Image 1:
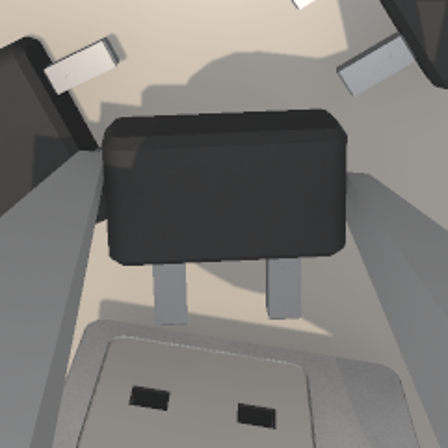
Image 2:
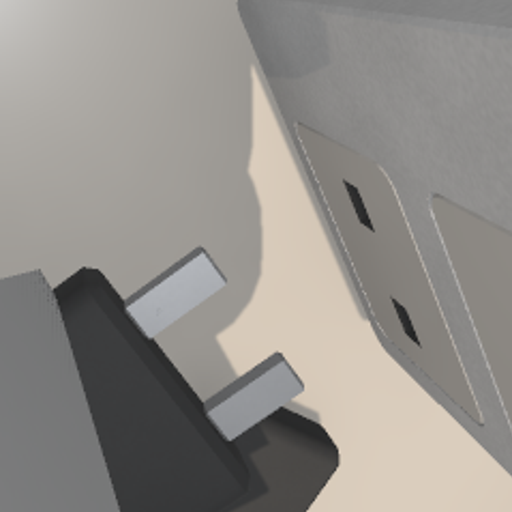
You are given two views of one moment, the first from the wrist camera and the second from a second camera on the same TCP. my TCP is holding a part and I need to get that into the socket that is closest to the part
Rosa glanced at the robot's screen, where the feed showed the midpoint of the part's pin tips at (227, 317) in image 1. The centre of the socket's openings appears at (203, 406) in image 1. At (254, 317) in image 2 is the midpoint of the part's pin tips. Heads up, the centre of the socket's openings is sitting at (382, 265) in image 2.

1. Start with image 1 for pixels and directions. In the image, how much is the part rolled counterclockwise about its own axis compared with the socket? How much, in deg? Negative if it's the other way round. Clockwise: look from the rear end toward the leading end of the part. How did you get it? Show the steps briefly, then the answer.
Across its leading end, its midline runs from (155, 321) to (299, 313)
Matched to the socket, that would run from (156, 316) to (300, 318)
So it's rolled about 7° counterclockwise
Answer: 7
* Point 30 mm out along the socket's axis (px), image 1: (223, 276)
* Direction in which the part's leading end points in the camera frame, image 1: [0.03, 0.97, 0.23]
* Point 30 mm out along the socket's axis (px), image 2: (210, 353)
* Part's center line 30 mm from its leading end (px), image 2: (101, 424)
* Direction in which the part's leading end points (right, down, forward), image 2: [0.80, -0.59, -0.14]
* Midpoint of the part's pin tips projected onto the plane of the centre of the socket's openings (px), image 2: (377, 253)
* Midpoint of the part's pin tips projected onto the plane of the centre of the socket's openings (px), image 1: (213, 407)
